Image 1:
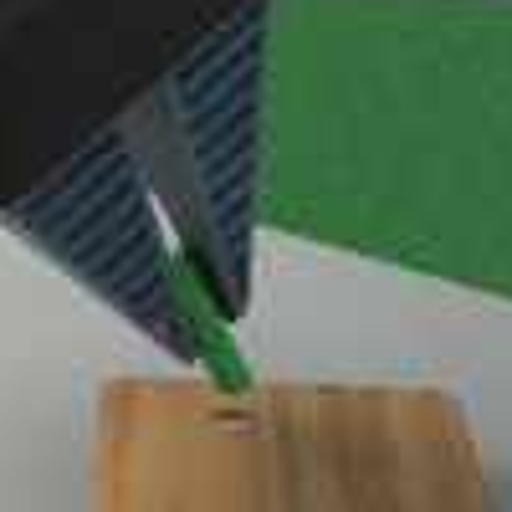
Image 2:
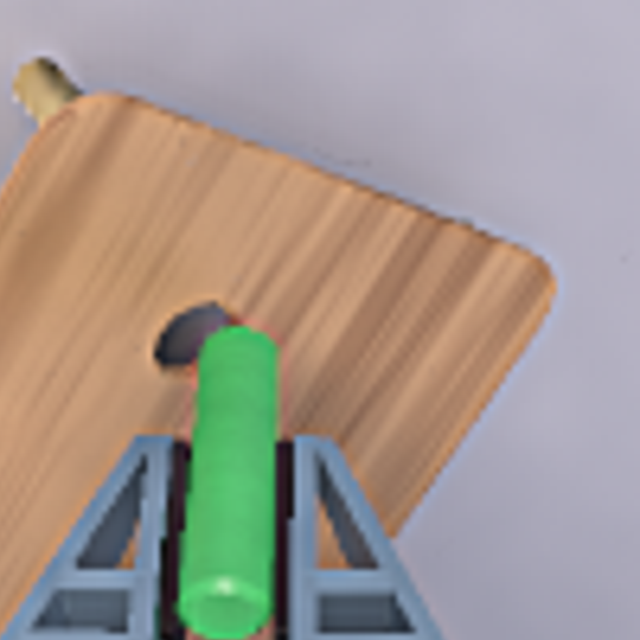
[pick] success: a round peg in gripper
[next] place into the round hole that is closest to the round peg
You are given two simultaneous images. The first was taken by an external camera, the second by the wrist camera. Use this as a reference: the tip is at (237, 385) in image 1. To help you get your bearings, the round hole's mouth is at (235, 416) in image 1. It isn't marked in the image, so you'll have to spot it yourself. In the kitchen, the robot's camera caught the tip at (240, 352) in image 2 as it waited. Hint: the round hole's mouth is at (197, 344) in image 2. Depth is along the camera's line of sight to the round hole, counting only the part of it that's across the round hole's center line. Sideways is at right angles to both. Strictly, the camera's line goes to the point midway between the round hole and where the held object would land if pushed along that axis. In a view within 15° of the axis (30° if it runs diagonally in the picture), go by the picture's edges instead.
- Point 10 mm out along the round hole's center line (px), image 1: (235, 369)
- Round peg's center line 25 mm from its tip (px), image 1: (184, 292)
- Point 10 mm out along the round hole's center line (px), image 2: (243, 401)
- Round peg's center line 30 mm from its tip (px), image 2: (226, 572)
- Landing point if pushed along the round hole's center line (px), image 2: (214, 321)
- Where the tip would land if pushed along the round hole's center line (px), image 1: (237, 411)
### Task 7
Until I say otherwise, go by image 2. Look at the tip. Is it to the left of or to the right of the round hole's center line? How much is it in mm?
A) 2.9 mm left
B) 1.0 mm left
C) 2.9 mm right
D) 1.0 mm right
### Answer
C
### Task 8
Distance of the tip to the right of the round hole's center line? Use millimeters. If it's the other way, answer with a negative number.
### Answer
2.9
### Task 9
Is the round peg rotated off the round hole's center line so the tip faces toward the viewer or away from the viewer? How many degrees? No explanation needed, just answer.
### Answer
Away, 17°
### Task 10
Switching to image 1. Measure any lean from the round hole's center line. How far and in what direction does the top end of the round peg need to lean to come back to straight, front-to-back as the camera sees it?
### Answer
18° away from the camera
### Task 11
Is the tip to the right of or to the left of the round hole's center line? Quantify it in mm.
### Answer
Right, 0.3 mm
